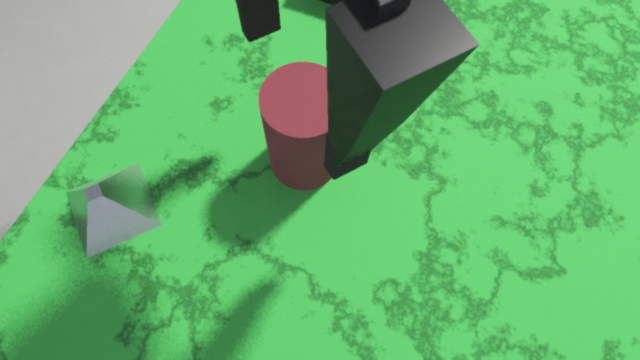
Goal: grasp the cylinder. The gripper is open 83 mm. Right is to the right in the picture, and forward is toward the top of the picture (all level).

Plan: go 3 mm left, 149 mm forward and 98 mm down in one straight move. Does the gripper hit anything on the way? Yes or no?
Yes
